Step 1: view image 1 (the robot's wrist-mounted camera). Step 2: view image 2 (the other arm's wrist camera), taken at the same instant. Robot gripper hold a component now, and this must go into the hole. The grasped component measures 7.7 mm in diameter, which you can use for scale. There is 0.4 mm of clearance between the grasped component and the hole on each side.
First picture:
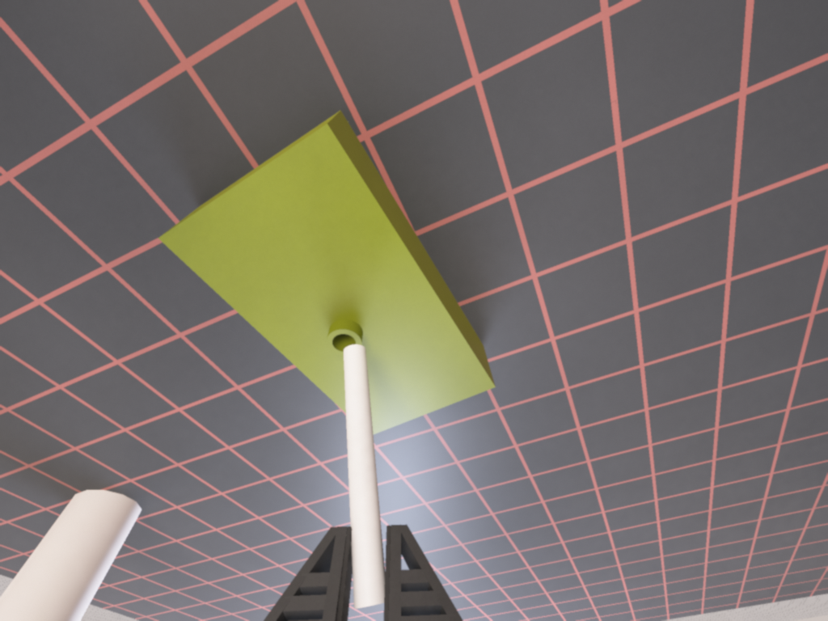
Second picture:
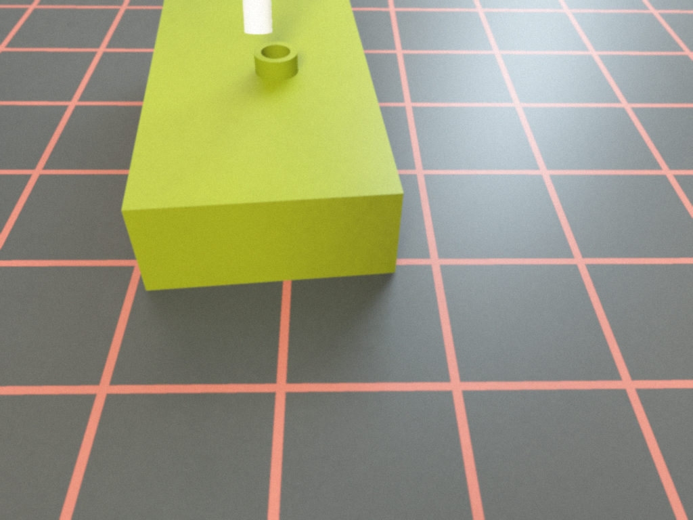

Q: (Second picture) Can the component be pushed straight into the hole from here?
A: No. Tilt the component's tail end 2.0 deg to the left and 18.0 deg nearer to the camera, pivoting on its tip. Shift the component 4.5 mm to the right and 1.2 mm nearer to the camera. Then push it straight in.
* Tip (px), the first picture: [354, 350]
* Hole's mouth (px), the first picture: [344, 343]
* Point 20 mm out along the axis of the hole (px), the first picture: [336, 384]
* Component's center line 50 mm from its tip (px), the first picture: [365, 512]
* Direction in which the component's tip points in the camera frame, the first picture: [-0.16, -0.78, 0.61]
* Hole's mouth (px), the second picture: [275, 51]
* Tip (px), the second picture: [258, 31]
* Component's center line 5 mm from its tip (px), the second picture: [257, 13]
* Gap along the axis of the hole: 5.6 mm
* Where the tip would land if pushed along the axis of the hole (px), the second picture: [259, 50]
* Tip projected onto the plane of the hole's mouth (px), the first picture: [356, 340]

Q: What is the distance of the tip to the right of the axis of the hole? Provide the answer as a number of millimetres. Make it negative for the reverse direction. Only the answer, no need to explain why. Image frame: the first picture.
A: 4.1

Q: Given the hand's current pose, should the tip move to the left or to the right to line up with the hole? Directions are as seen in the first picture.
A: Left

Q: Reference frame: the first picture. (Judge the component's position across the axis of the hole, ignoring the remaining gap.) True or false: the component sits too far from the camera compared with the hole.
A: False
